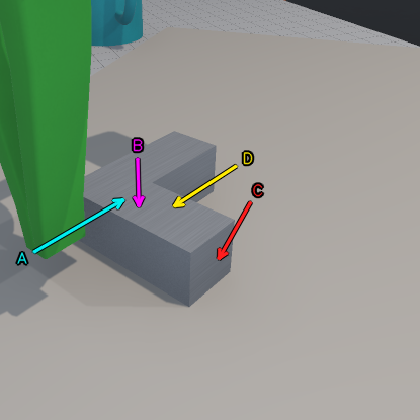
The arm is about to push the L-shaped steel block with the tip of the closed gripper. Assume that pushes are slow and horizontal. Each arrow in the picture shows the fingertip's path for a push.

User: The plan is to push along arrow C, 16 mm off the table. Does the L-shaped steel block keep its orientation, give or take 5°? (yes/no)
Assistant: no
